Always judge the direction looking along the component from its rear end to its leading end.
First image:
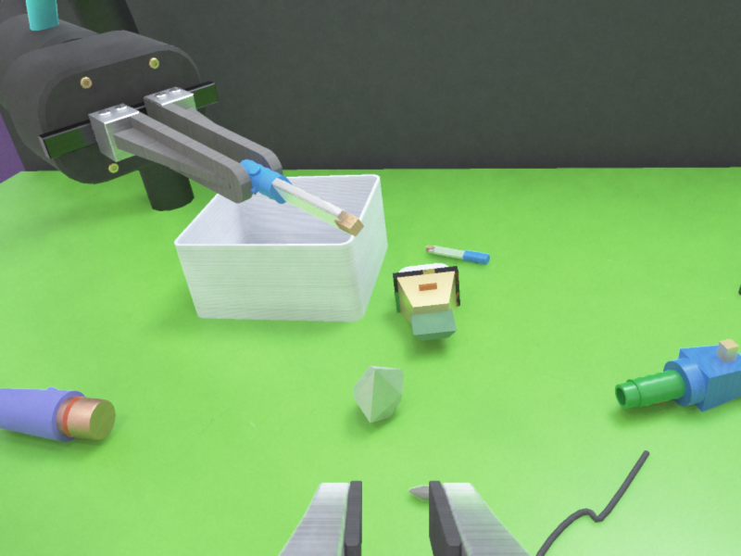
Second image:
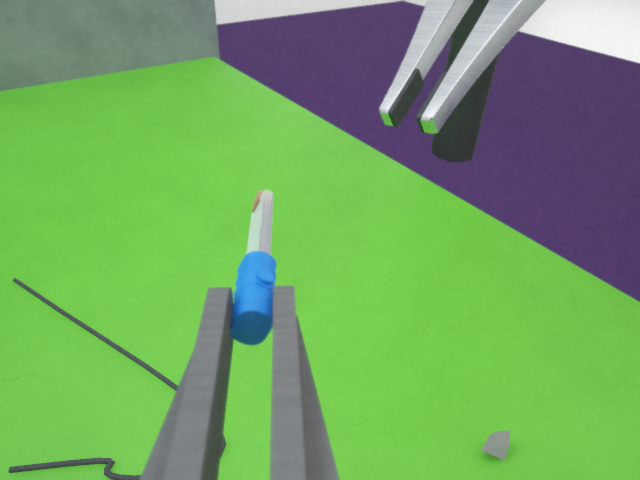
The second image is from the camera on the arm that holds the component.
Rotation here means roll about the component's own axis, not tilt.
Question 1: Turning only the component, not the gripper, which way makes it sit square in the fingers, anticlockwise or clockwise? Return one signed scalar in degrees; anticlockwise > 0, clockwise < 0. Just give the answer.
+27.5
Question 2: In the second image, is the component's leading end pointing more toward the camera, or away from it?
away
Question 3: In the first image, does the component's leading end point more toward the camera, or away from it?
toward
